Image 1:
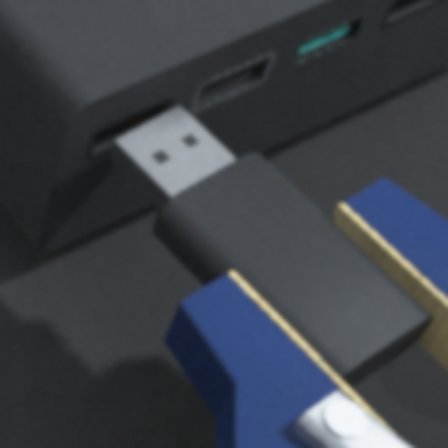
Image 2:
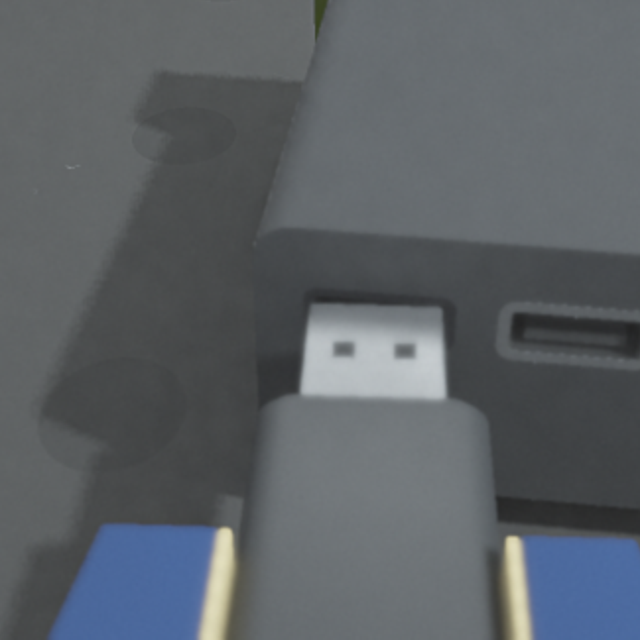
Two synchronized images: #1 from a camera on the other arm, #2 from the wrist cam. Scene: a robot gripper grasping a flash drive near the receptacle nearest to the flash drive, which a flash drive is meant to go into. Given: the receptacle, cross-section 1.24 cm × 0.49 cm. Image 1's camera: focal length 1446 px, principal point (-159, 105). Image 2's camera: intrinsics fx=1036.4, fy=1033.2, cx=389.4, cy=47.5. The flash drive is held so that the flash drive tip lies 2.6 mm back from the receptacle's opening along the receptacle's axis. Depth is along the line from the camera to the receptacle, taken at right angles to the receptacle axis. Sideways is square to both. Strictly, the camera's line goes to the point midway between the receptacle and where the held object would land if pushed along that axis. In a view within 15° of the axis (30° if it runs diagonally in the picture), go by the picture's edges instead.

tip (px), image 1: (143, 131)
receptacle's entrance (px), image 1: (129, 128)
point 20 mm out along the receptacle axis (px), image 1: (221, 232)
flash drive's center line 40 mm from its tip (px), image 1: (361, 345)
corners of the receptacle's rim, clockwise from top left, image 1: (97, 133), (168, 101), (161, 124), (90, 155)
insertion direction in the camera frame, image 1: [-0.50, -0.67, 0.55]
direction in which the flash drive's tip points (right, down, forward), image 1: [-0.56, -0.65, 0.52]
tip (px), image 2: (375, 322)
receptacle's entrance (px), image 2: (379, 319)
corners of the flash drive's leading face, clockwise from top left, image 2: (310, 301), (442, 305), (439, 341), (310, 337)
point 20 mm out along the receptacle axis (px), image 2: (355, 502)
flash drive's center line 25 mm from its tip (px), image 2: (367, 576)
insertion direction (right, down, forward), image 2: [0.08, -0.49, 0.87]
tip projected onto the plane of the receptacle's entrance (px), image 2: (378, 302)
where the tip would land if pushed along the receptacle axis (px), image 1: (132, 118)
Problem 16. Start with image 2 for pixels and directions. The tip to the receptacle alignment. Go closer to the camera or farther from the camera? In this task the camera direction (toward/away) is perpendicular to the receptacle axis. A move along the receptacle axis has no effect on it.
farther
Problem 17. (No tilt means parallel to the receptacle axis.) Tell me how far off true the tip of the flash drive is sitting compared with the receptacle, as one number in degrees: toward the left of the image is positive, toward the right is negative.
4°
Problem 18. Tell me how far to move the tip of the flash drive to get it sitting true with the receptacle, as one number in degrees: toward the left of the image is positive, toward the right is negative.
-4°
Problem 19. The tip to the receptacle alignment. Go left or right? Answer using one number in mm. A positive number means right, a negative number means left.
+0.3
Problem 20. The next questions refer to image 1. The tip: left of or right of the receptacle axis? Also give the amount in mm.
right, 1.2 mm
